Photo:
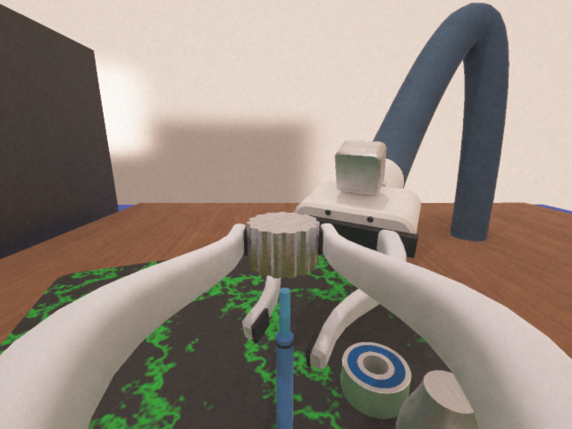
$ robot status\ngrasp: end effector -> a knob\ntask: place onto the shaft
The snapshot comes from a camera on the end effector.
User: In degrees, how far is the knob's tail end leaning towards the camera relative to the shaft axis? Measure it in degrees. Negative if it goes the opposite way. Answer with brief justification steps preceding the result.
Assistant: If it were straight, the knob would be seen about 66° from end-on
It's seen about 64° from end-on
Its tail end leans 66 - 64 = 2° closer to the camera, so its leading end points farther from the camera
So: +2
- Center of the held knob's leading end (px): [282, 261]
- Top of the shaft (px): [284, 290]
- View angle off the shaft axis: 60 degrees
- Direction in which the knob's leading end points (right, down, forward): [0.00, 0.96, 0.27]
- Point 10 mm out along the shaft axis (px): [284, 271]
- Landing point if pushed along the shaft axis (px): [283, 292]
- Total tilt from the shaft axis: 2 degrees
